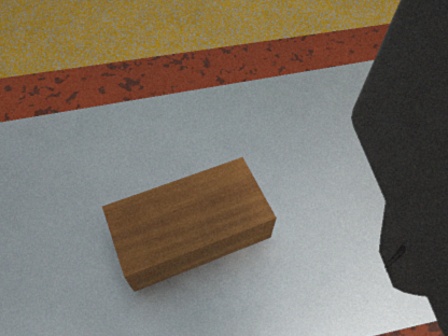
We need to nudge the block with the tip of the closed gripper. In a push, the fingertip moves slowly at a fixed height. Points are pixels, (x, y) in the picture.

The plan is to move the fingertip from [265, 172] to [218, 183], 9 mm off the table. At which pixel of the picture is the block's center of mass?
[189, 222]

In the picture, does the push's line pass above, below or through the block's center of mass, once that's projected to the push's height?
Above it

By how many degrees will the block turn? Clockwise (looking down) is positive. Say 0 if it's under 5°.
-10
